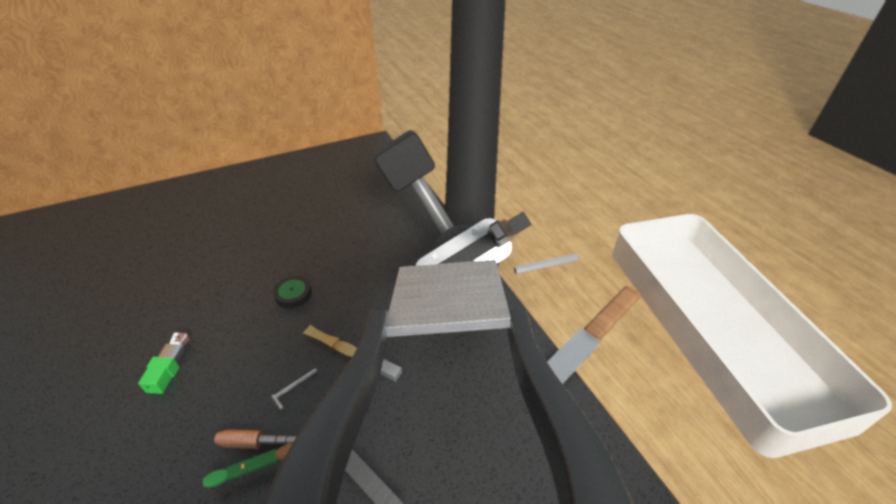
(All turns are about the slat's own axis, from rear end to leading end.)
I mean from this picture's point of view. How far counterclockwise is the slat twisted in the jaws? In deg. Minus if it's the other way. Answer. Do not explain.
5
